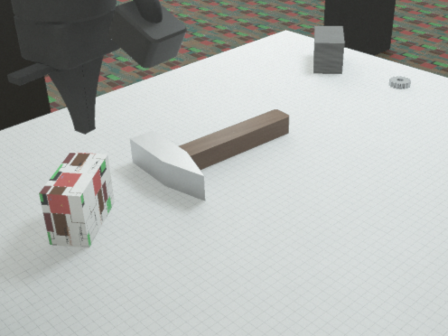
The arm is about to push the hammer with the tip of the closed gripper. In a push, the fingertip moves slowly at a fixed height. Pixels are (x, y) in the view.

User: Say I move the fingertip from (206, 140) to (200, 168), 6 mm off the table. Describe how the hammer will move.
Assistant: It slides, and turns clockwise by about 45° (seen from above).
